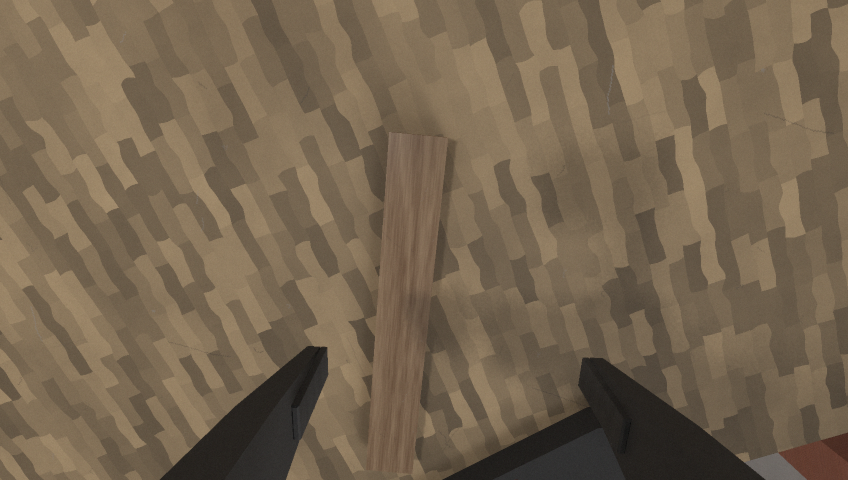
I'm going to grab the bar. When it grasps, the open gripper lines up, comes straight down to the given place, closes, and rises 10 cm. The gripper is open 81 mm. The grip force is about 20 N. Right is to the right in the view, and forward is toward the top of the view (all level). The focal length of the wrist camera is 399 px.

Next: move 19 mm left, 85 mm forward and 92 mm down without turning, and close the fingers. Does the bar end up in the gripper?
No

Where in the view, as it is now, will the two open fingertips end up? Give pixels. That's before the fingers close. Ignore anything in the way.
(325, 103) and (491, 109)

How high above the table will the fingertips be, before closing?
5 mm

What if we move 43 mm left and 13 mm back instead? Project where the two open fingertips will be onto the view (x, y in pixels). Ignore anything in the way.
(201, 393) and (444, 403)

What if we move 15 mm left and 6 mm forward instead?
(280, 342) and (534, 353)
